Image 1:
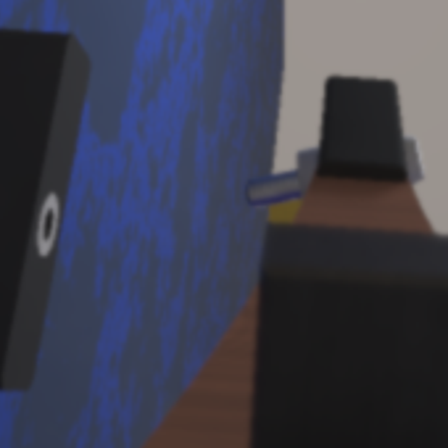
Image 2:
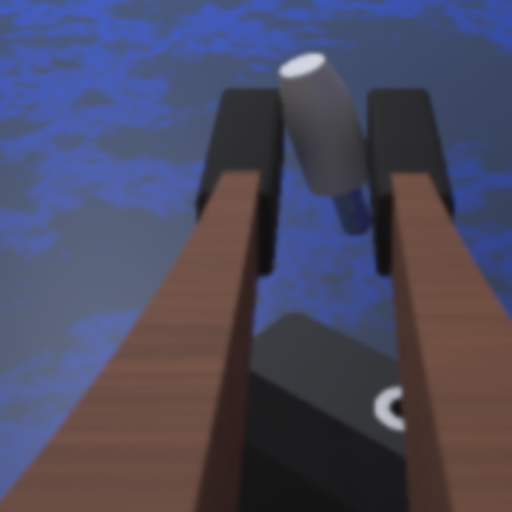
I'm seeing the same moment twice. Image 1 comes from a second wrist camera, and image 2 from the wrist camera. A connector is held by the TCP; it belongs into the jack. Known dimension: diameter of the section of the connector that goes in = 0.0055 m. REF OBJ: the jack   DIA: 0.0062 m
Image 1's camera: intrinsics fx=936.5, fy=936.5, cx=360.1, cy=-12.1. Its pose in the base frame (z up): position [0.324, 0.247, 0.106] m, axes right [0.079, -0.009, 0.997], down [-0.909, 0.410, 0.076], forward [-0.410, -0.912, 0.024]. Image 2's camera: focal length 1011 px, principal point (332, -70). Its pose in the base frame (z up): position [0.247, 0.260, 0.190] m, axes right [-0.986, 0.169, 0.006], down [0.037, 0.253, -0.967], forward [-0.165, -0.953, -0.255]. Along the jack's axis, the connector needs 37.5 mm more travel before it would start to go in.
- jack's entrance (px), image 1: (48, 224)
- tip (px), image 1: (248, 194)
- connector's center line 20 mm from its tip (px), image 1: (351, 172)
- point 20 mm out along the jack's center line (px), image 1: (153, 232)
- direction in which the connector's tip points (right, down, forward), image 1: [-0.97, 0.22, 0.06]
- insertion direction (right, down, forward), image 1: [-1.00, -0.08, -0.02]
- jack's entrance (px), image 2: (405, 408)
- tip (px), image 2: (359, 230)
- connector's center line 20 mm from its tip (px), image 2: (325, 132)
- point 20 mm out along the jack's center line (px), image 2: (408, 315)
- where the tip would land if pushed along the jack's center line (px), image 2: (356, 407)
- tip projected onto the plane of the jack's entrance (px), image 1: (47, 180)

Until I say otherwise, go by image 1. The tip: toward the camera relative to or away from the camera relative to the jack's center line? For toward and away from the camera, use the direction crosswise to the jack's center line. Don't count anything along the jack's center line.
toward

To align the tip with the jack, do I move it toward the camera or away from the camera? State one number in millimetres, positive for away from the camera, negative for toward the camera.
4.3

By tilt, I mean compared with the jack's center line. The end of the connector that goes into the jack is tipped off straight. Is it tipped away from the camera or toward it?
away

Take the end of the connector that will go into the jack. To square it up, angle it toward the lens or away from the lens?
Toward the lens

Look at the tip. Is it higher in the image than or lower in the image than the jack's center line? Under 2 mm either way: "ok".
higher

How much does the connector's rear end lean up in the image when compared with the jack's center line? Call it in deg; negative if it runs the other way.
15

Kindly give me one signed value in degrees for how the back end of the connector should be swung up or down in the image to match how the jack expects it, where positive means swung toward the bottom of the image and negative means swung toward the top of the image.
+15°
